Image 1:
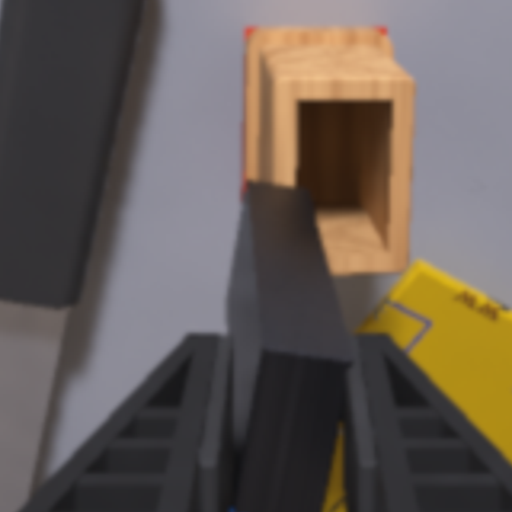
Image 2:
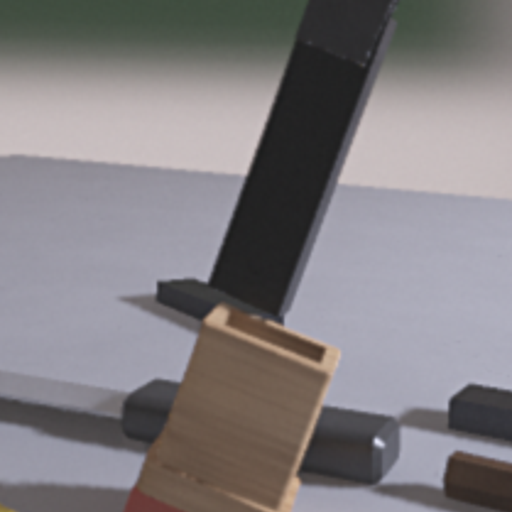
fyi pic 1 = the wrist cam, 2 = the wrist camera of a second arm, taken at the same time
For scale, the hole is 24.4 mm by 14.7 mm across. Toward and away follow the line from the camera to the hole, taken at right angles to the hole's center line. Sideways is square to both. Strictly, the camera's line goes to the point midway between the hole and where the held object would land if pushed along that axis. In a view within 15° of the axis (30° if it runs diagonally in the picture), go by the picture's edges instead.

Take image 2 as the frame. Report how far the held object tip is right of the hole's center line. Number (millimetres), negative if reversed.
-8.7
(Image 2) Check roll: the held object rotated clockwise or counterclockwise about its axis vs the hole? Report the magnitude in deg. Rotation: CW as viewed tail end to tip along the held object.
9° clockwise
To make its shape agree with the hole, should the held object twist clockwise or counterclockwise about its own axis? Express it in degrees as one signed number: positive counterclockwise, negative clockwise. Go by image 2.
9
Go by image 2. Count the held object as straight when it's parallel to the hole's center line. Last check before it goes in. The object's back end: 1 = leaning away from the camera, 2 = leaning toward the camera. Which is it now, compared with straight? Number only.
1
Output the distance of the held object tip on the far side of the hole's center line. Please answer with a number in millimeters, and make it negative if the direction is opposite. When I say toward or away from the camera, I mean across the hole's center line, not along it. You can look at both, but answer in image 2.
12.4
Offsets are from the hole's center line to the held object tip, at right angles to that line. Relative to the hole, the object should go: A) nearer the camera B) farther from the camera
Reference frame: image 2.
A
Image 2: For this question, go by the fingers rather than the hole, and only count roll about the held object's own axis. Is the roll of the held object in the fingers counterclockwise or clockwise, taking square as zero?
clockwise
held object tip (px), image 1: (266, 244)
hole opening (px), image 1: (343, 178)
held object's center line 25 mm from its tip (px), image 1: (273, 294)
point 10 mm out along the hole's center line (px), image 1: (351, 193)
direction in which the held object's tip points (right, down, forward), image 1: [-0.05, -0.28, 0.96]
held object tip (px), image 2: (247, 299)
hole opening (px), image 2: (274, 335)
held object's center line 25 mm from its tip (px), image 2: (283, 202)
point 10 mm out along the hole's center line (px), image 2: (289, 295)
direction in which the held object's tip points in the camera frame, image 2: [-0.33, 0.93, 0.12]
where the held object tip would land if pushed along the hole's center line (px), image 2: (244, 309)
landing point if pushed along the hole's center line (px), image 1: (265, 239)
